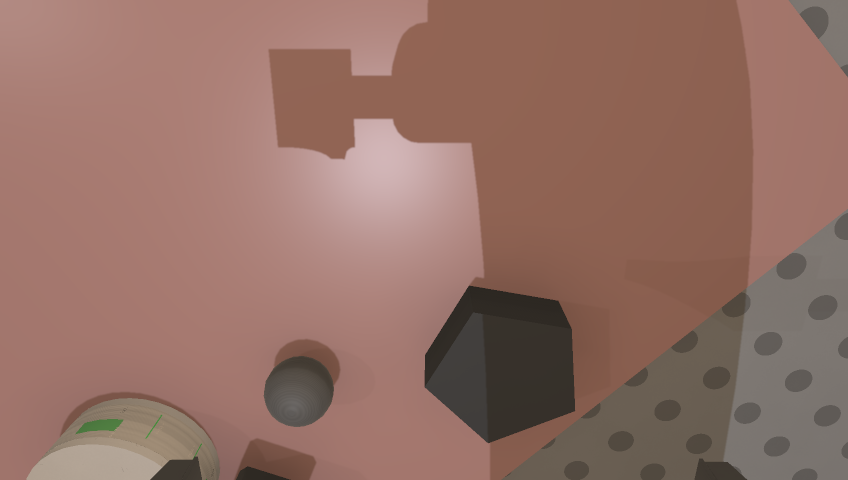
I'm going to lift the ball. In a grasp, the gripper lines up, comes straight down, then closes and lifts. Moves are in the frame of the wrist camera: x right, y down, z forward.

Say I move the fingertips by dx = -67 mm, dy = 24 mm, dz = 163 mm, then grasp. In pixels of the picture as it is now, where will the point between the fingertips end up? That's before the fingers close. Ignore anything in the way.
(298, 385)

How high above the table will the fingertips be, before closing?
13 mm

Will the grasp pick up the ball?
Yes.

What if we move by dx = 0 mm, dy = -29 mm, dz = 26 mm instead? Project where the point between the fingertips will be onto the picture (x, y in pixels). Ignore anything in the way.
(443, 317)

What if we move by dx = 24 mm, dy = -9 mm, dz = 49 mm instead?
(522, 374)

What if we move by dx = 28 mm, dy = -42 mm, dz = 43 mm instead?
(539, 262)

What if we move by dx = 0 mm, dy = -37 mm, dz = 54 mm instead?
(439, 276)
